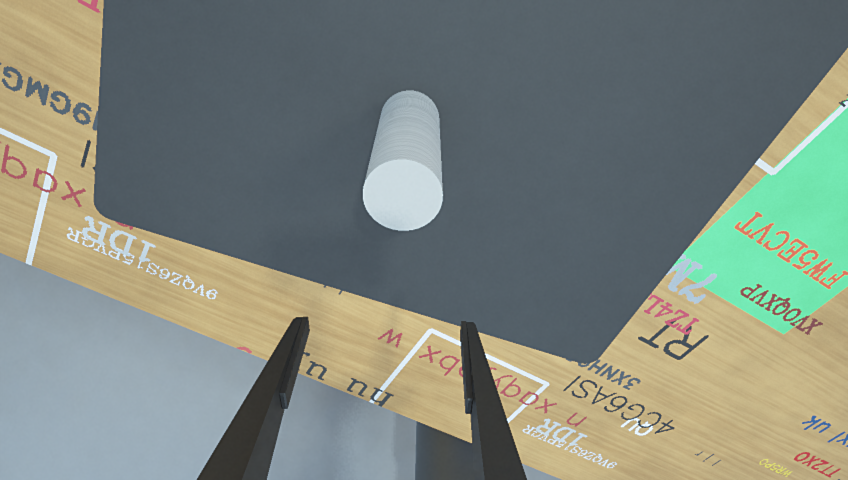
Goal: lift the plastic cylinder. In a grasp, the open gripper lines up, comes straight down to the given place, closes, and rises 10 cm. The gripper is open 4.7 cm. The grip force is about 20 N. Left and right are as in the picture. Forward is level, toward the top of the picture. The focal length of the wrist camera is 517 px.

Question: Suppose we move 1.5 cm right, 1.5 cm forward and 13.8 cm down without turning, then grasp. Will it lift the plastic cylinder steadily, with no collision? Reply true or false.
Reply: false

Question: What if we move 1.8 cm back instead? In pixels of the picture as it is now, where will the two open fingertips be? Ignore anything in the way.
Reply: (315, 363) and (458, 367)

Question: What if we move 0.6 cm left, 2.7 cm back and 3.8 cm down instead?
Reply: (321, 310) and (438, 313)

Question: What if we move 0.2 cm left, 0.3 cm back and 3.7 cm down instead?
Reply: (325, 262) and (451, 265)

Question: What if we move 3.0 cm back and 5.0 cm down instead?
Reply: (341, 296) and (451, 299)

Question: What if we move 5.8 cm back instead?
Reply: (327, 440) and (454, 444)

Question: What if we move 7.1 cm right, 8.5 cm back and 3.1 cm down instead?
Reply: (503, 421) and (607, 424)

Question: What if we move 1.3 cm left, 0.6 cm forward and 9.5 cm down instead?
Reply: (319, 173) and (421, 176)

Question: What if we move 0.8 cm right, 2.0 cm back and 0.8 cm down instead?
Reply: (344, 351) and (480, 355)
